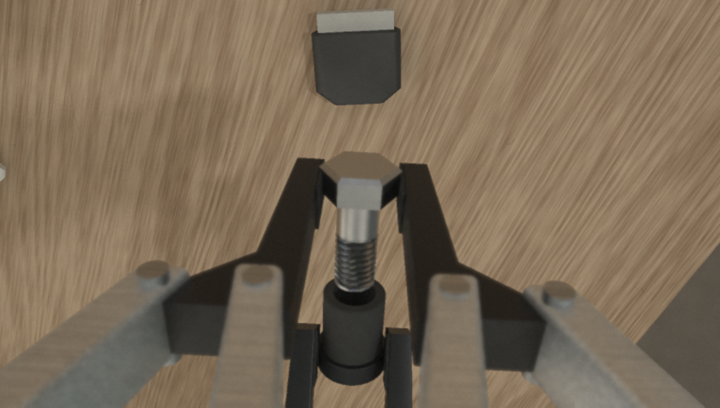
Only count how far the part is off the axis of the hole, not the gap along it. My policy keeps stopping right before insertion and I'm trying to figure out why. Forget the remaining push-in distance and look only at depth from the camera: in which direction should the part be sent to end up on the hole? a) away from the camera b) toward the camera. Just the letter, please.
a

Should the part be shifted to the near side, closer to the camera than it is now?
No
